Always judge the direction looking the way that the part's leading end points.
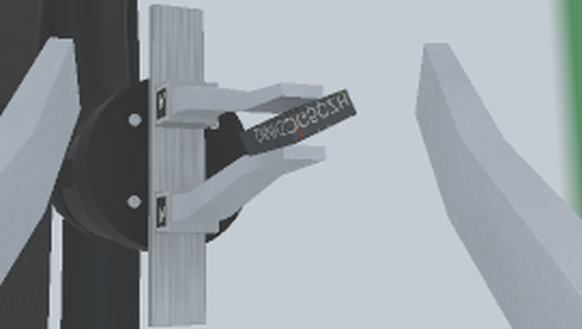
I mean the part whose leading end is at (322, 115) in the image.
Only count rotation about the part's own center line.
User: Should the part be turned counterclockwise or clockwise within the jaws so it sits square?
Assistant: Counterclockwise
